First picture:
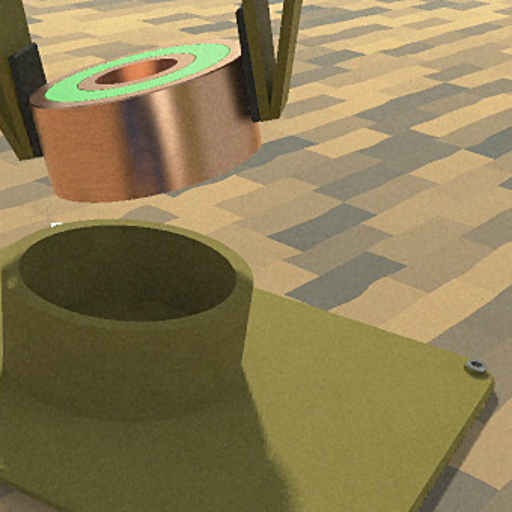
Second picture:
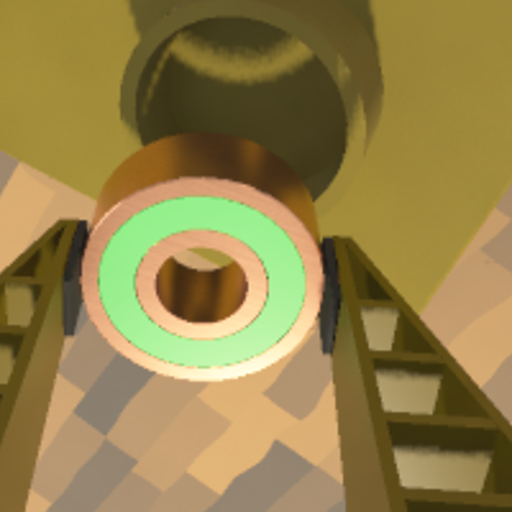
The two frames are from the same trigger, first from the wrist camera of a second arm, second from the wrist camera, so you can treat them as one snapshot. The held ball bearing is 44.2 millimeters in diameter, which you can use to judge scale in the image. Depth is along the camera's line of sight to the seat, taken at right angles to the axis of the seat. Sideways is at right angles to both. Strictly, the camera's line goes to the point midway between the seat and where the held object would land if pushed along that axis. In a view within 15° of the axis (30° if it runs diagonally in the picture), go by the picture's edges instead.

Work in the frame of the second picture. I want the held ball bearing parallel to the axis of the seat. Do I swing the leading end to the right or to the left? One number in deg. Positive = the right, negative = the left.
15
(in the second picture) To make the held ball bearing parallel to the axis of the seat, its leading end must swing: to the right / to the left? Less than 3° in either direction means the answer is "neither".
right
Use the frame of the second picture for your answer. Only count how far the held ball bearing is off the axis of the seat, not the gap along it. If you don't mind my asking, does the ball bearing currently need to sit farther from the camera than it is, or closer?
closer
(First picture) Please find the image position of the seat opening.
(128, 268)
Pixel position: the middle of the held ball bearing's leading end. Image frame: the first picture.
(155, 162)
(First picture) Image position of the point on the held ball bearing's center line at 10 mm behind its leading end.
(144, 113)
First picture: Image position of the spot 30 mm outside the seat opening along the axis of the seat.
(137, 119)
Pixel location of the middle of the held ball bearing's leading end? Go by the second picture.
(204, 234)
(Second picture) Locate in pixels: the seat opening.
(237, 124)
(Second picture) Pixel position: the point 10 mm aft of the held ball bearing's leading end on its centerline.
(203, 262)
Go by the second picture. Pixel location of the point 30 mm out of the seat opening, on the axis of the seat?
(187, 191)
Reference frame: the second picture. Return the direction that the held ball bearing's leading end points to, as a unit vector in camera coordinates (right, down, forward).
[0.06, -0.51, 0.86]
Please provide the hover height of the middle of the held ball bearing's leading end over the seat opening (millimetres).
17
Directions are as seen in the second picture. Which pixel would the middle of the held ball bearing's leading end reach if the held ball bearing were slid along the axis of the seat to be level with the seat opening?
(230, 195)
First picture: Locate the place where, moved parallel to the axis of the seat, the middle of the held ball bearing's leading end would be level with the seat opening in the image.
(149, 238)
